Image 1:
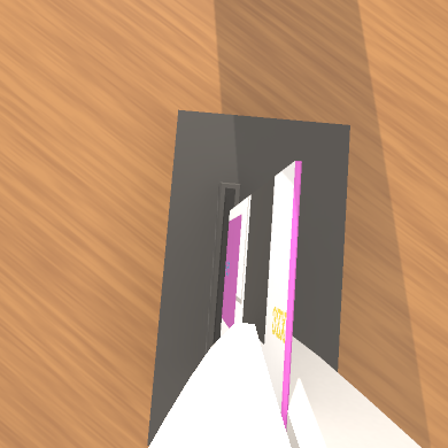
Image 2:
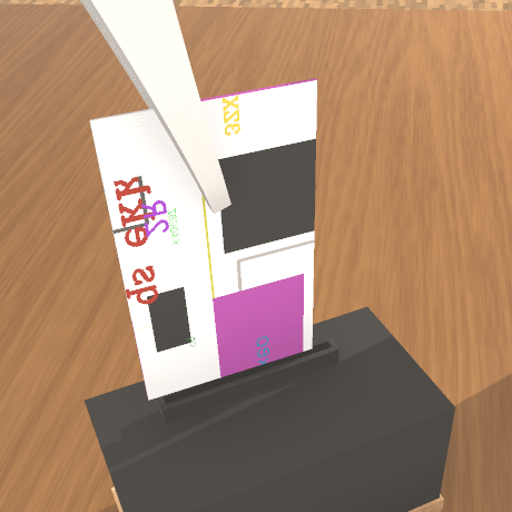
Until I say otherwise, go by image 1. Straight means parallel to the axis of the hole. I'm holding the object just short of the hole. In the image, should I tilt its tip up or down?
Up
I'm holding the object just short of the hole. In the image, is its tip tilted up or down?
Down
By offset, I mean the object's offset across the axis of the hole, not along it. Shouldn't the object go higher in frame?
Yes
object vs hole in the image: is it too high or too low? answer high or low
low
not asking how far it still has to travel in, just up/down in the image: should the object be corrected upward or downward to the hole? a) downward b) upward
b
